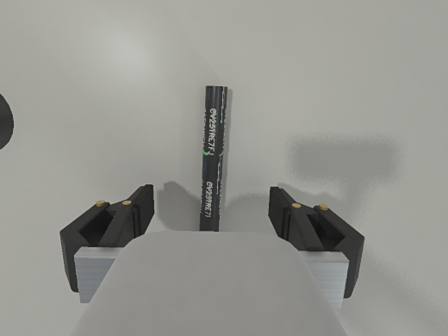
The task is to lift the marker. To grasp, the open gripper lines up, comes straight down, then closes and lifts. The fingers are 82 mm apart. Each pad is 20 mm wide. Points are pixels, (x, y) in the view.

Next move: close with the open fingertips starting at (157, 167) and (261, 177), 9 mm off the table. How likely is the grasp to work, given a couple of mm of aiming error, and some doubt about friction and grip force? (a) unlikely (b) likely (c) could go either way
c
